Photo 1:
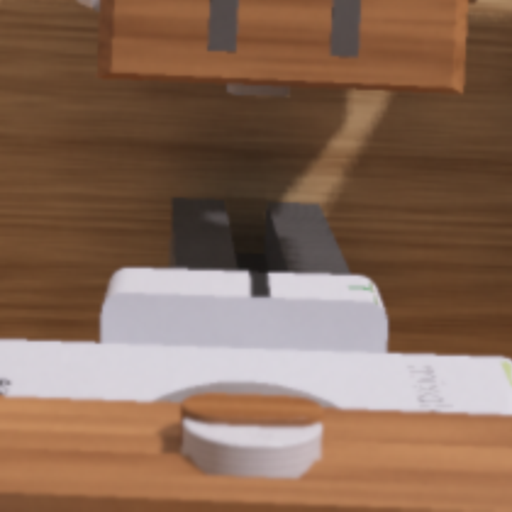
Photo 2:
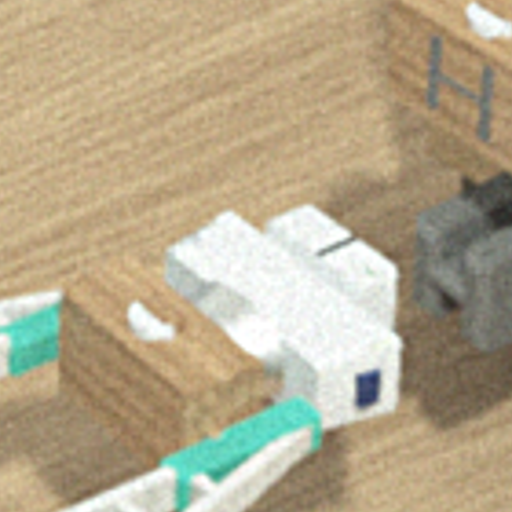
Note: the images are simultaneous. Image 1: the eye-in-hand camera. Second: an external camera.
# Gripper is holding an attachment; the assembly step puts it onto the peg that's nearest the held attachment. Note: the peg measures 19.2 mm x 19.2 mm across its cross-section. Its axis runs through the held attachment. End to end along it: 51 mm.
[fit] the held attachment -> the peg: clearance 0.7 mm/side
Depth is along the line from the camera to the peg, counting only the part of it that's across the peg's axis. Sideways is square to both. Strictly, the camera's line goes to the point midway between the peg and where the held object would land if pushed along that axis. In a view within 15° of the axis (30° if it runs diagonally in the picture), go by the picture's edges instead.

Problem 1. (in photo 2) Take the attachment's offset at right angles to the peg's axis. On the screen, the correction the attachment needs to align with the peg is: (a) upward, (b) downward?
(b) downward
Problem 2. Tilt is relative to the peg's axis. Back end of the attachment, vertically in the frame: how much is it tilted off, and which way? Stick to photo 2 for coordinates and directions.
2°, up
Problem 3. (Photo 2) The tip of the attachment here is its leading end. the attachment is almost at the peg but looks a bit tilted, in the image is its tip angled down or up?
its tip is angled down.
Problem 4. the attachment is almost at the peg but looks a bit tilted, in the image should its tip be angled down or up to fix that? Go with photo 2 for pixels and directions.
its tip should be angled up.
